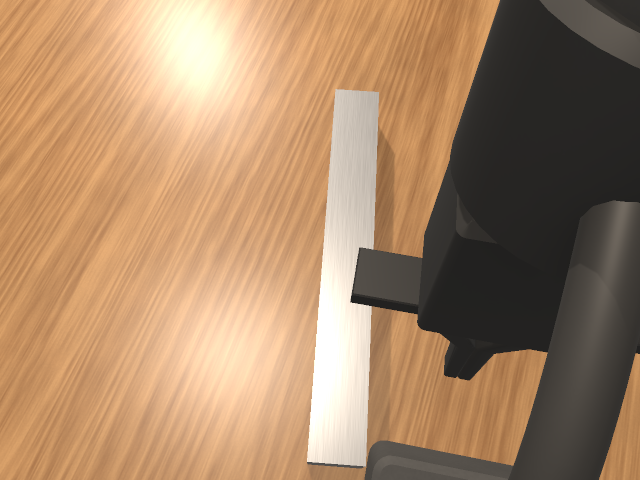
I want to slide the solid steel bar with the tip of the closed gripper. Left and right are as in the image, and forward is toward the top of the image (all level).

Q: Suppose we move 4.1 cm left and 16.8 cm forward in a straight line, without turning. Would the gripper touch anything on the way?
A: No.
